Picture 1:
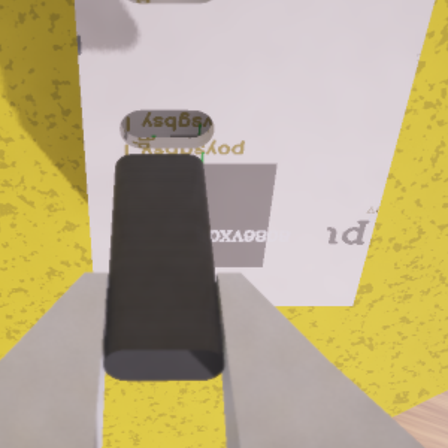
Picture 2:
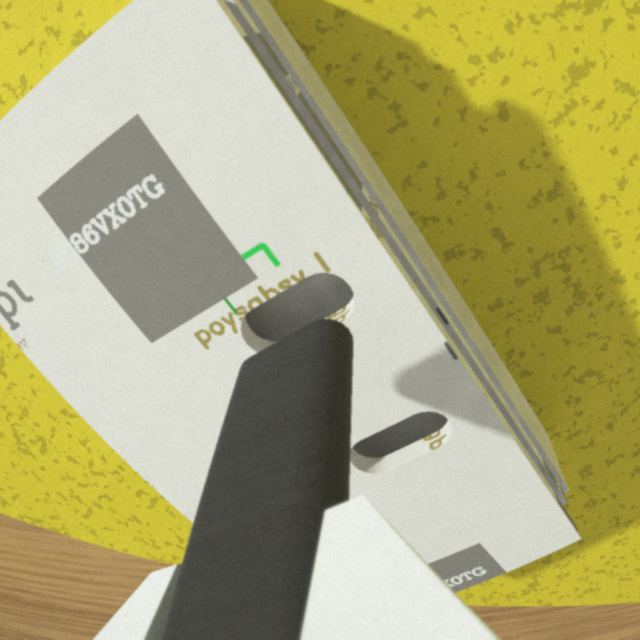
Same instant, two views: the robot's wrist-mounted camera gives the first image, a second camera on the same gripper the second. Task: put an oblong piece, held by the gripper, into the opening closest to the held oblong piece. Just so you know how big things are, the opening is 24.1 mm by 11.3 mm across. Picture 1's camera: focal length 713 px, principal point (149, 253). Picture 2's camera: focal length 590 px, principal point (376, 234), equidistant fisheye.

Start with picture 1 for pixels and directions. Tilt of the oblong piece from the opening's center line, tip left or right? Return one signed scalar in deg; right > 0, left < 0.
0

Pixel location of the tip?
(159, 168)

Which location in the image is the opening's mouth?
(167, 129)

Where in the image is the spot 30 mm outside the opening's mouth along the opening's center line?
(169, 201)

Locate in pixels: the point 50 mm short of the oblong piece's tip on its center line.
(163, 323)

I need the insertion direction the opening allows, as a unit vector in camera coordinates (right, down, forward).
[0.00, -0.66, 0.75]

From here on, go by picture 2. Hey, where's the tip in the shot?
(294, 358)

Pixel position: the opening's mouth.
(296, 316)

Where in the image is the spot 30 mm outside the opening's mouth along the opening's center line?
(276, 416)

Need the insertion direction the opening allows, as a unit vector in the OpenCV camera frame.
[-0.02, -0.37, 0.93]

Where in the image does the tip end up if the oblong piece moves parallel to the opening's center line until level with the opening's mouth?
(303, 309)

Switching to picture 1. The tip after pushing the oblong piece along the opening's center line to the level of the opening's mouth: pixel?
(158, 131)
